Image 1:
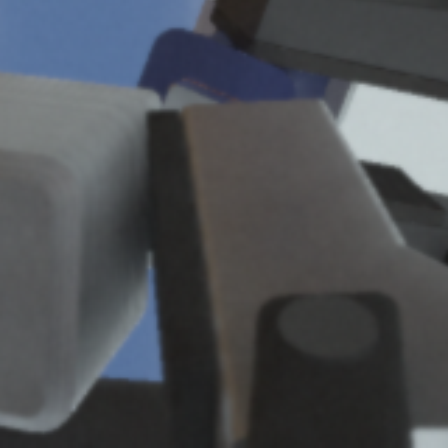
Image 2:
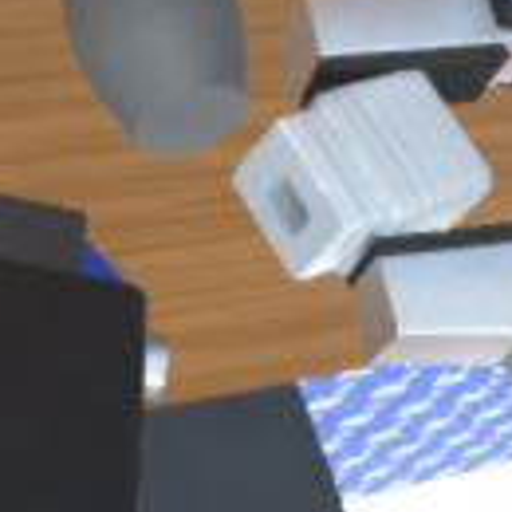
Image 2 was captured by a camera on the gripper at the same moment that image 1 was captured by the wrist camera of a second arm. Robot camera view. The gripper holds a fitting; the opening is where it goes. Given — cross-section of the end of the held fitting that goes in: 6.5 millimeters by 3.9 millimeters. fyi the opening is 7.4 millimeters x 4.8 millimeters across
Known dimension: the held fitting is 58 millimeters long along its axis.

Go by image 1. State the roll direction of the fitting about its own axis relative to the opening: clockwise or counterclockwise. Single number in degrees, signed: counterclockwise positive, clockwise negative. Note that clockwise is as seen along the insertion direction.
17
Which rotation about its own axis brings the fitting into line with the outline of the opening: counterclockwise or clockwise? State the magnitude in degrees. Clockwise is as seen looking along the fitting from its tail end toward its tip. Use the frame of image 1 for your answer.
Clockwise, 17°
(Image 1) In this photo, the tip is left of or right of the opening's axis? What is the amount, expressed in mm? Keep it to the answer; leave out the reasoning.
Right, 3.8 mm
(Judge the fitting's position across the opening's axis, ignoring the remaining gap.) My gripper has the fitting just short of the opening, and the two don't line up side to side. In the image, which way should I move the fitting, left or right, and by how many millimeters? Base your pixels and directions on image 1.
Left, 3.8 mm
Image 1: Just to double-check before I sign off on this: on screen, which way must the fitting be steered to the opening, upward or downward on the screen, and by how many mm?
Upward, 2.9 mm
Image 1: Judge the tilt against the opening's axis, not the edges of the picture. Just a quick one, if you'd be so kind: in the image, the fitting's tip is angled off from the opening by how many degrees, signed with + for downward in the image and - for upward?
-6°
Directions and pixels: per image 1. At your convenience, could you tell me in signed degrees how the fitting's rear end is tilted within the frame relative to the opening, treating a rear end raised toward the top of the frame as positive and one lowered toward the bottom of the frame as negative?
-6°
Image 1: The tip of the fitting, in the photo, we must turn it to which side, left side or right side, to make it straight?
left
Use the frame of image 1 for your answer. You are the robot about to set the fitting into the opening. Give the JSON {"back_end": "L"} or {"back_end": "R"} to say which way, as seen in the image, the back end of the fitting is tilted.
{"back_end": "L"}
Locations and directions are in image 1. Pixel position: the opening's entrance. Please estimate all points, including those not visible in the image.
x=55, y=165
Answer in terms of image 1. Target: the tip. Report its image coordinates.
x=197, y=117
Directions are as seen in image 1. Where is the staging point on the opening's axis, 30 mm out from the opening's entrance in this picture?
x=164, y=73
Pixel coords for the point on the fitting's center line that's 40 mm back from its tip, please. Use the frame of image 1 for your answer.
x=265, y=68
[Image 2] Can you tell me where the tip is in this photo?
x=121, y=286
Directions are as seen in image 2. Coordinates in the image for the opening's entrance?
x=285, y=202
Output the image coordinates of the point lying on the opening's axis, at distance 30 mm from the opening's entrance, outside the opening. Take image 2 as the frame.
x=66, y=275
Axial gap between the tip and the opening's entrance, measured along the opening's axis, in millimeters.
26.8 mm
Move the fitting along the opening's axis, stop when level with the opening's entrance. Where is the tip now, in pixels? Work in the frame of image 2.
x=315, y=218
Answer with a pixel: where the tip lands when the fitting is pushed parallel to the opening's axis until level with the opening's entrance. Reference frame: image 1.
x=107, y=211
